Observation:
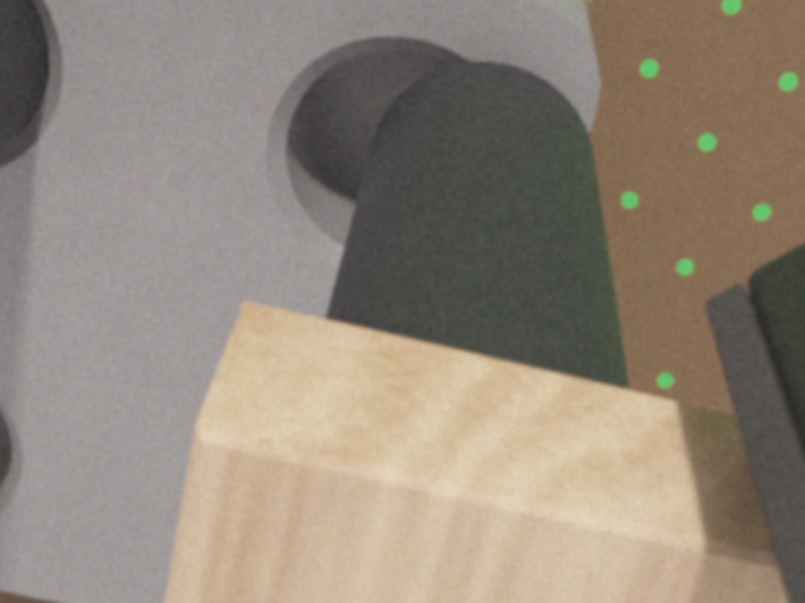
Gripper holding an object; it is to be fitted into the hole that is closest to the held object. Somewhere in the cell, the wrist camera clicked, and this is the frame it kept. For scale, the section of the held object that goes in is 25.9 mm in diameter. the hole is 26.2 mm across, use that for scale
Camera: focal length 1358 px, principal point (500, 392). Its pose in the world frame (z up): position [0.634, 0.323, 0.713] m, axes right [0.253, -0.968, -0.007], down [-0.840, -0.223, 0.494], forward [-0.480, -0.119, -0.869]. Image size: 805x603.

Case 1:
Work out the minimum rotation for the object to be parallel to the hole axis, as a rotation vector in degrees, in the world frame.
[0, 0, 0]
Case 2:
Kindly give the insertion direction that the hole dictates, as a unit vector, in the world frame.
[0.00, 0.00, -1.00]
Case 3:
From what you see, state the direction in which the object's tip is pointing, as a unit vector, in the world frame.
[0.00, 0.00, -1.00]
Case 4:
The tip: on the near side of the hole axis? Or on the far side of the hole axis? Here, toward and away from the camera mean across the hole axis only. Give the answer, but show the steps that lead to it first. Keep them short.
Tip at (482, 166), hole at (395, 165)
Gap along the axis ≈ 1.3 mm
Pushed straight in, it lands at (482, 163)
Its miss has a component of 15.0 px to the near side
Scale that way ≈ 8.17 px/mm
Offset = 15.0 / 8.17 = 1.8 mm
Answer: Near side
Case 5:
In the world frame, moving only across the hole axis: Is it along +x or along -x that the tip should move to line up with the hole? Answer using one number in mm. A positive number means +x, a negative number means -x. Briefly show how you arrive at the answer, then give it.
Move right ≈ -9.9 mm, along [0.11, -0.99, 0.00]
Move to the far side ≈ 1.8 mm, along [-0.99, -0.11, 0.00]
x: -9.9 × 0.11 + 1.8 × -0.99 = -2.9 mm
Answer: -2.9
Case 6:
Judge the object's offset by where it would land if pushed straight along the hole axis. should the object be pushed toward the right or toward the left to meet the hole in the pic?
toward the left
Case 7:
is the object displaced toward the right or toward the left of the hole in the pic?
toward the right
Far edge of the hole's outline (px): (384, 267)
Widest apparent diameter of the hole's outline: 226 px
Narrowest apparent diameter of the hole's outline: 211 px
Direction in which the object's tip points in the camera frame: [0.01, -0.49, 0.87]
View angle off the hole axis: 21°
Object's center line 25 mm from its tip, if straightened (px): (477, 255)
